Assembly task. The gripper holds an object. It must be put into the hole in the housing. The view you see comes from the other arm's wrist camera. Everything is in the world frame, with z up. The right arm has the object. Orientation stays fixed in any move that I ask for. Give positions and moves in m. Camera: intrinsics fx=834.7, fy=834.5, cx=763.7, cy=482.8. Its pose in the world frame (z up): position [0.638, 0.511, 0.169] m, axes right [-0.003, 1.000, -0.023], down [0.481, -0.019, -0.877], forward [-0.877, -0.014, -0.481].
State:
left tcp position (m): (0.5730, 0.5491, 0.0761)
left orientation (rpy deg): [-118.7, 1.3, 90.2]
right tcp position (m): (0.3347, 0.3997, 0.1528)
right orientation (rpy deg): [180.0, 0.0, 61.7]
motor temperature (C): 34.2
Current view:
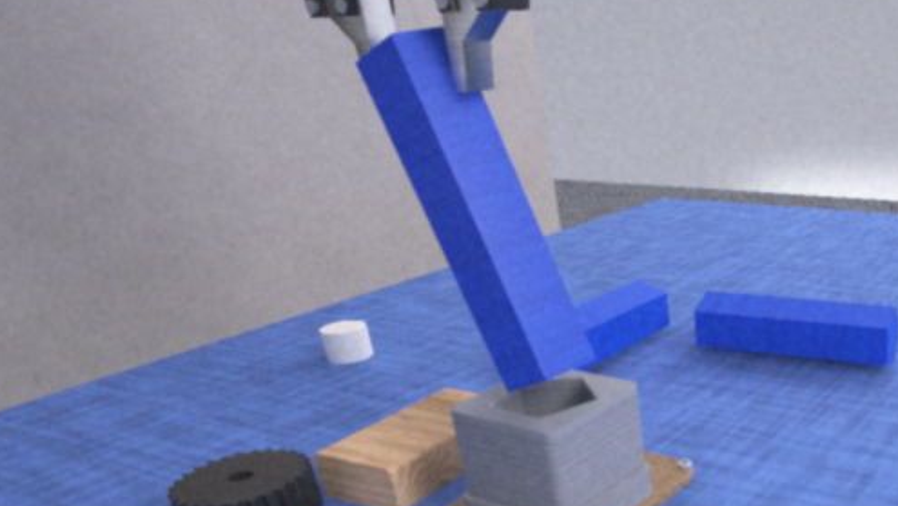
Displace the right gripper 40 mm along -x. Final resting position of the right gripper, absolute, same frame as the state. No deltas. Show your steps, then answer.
Now at (0.3347, 0.3997, 0.1528)
Move by (-0.0400, 0.0000, 0.0000)
x: 0.3347 - 0.0400 = 0.2947
y: 0.3997 + 0.0000 = 0.3997
z: 0.1528 + 0.0000 = 0.1528
Answer: (0.2947, 0.3997, 0.1528)
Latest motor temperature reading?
34.2 C
